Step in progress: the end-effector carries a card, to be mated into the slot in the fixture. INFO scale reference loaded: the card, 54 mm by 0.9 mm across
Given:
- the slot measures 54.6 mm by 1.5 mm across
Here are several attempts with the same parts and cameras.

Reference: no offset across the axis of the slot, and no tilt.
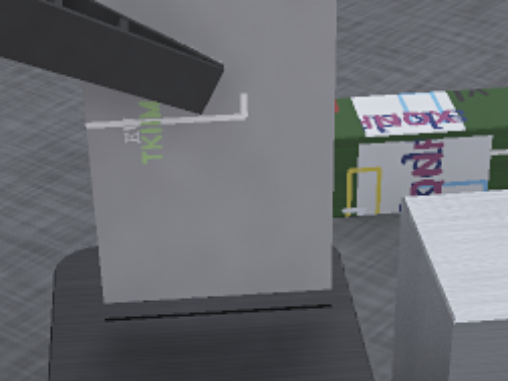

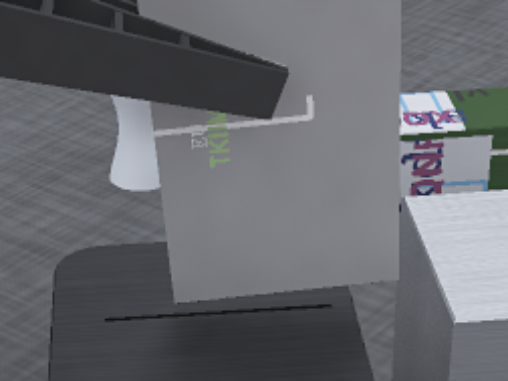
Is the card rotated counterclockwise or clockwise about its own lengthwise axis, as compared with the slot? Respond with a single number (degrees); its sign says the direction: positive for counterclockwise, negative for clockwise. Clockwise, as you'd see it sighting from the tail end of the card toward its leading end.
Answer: 0.0

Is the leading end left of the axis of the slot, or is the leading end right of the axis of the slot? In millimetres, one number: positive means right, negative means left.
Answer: 16.4

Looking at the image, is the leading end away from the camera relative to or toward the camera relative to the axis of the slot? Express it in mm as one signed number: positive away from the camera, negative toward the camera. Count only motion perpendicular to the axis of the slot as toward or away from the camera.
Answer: 3.5

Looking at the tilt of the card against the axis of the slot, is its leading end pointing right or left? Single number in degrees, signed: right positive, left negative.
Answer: 2.6

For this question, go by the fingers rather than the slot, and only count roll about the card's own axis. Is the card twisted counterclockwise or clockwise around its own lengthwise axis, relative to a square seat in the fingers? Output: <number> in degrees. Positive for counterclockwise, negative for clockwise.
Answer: -0.1

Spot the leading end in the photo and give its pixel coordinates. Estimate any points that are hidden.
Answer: [286, 291]

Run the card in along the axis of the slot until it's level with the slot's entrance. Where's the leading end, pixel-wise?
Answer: [286, 303]

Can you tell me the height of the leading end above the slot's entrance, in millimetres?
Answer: 3.5

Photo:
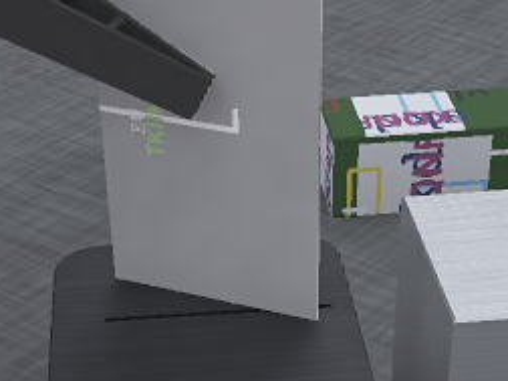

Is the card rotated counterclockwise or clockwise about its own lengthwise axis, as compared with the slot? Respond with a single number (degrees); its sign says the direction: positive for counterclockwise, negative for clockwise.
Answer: -28.6

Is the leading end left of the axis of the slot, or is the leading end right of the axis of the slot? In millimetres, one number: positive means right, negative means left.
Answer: -0.9

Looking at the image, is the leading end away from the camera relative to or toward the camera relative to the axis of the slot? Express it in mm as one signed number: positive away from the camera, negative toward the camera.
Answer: 6.4

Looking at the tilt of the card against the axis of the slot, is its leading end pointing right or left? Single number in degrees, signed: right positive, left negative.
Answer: 0.0

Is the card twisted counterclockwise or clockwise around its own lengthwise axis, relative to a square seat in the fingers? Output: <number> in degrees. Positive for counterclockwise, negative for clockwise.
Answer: -4.3

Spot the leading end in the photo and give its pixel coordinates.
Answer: [214, 298]

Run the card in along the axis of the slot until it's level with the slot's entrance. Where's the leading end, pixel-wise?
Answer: [214, 298]

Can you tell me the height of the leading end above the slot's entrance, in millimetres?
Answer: 0.1

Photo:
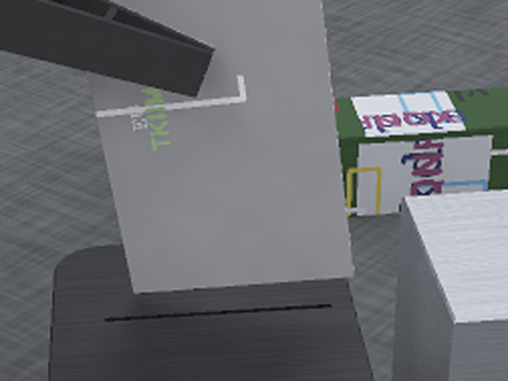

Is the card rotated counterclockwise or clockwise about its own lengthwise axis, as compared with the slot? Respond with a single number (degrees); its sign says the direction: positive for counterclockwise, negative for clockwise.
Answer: -13.1

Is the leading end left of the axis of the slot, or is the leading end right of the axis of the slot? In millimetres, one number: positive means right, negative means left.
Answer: 5.9

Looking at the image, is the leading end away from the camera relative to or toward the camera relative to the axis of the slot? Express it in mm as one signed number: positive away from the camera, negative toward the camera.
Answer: 4.3

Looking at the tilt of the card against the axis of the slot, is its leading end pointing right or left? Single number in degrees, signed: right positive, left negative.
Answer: 7.2

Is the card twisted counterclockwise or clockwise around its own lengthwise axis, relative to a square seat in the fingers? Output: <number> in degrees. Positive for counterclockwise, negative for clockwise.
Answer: 0.5

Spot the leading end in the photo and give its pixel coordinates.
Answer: [242, 285]

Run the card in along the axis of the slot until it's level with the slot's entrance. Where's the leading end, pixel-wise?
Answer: [242, 302]

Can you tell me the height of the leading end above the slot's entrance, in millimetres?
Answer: 4.8

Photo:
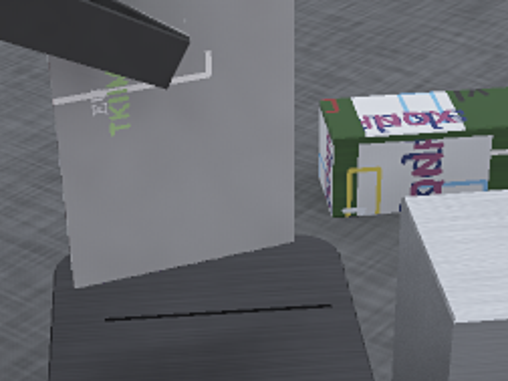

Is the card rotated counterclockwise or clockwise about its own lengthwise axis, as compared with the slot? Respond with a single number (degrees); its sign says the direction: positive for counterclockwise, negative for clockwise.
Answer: 16.7

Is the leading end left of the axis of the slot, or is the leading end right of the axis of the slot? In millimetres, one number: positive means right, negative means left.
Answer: -7.1

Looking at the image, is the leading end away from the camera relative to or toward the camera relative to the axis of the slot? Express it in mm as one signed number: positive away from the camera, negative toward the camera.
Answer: -0.3

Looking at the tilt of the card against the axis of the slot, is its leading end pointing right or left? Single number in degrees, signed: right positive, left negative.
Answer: 0.0

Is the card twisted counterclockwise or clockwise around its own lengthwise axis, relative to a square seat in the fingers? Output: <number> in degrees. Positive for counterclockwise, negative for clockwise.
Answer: 16.7

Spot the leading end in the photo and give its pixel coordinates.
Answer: [186, 264]

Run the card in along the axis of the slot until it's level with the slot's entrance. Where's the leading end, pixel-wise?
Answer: [189, 314]

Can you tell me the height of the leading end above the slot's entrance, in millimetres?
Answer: 13.7

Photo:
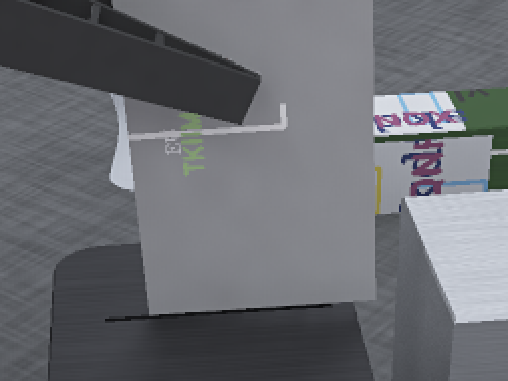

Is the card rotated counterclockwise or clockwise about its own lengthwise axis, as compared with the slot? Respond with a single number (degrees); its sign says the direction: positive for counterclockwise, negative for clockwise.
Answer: -3.4

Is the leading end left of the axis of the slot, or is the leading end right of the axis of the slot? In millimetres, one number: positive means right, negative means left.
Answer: 10.5

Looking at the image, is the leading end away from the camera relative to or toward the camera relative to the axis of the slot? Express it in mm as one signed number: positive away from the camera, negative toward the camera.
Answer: -0.3

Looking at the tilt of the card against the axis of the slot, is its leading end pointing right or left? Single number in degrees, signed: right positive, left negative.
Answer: 2.3

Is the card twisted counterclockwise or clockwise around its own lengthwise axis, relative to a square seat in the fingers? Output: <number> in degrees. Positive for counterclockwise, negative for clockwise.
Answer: 0.0

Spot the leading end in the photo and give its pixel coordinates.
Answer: [262, 307]

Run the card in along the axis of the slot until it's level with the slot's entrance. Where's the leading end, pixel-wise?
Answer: [262, 312]

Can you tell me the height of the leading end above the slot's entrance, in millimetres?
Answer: 1.3

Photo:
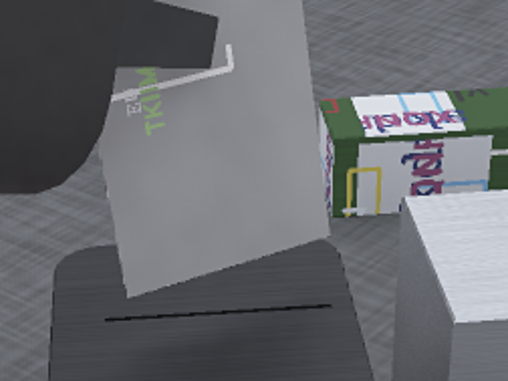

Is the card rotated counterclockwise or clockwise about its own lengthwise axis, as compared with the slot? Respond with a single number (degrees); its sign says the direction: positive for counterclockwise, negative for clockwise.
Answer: 23.4

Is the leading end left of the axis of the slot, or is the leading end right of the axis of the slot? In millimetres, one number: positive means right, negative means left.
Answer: 3.5

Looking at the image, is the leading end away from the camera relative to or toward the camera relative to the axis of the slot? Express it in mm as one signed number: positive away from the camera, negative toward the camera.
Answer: 4.1

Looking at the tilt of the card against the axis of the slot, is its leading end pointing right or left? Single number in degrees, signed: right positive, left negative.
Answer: 6.7

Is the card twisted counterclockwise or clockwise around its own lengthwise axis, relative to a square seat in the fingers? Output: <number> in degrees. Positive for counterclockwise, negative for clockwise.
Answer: -24.5

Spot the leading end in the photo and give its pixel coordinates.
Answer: [231, 266]

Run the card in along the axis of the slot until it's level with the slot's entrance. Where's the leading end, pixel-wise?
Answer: [232, 303]

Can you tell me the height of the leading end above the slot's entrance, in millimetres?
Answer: 10.2

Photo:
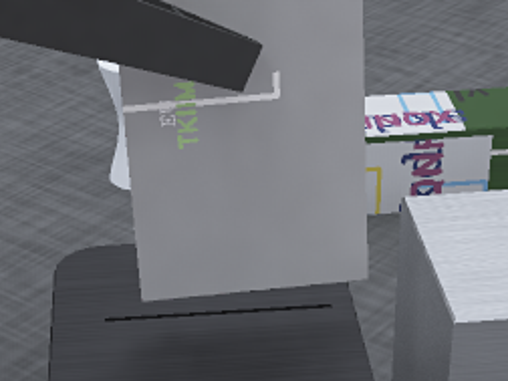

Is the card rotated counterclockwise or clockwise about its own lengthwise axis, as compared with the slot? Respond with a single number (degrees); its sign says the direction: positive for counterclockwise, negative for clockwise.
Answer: 2.9

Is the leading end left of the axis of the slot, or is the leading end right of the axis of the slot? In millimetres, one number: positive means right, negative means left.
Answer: 8.9

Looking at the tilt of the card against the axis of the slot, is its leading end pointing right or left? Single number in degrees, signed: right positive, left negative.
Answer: 1.9

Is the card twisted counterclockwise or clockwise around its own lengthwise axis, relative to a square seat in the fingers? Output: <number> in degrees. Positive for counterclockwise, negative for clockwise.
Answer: -18.5

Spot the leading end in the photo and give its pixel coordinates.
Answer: [255, 290]

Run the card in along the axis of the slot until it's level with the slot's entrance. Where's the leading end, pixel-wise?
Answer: [255, 311]

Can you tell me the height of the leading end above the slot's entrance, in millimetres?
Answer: 5.9
